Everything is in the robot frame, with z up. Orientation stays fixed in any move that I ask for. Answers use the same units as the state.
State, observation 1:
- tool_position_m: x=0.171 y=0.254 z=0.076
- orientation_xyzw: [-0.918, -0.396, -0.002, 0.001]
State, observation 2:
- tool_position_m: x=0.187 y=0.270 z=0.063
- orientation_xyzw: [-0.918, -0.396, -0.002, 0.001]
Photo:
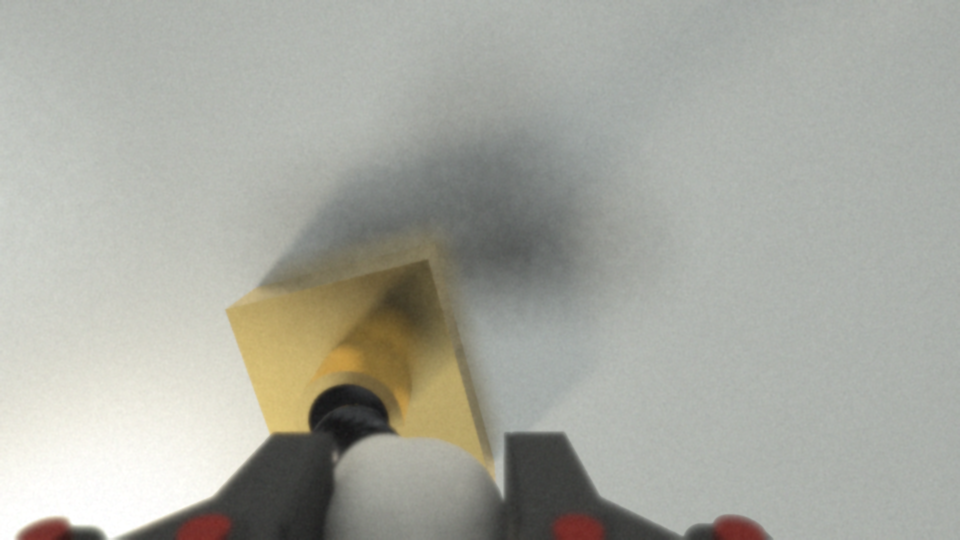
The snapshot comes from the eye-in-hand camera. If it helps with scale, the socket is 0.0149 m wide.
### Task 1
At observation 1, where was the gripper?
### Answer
x=0.171 y=0.254 z=0.076

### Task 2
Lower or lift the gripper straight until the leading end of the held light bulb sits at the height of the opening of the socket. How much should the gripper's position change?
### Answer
x=0.000 y=0.000 z=-0.009
